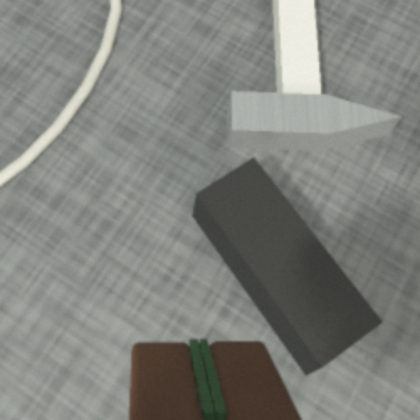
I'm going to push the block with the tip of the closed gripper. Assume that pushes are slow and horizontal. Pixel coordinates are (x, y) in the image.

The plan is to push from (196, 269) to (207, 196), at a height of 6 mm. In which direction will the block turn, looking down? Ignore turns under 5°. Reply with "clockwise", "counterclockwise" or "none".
clockwise
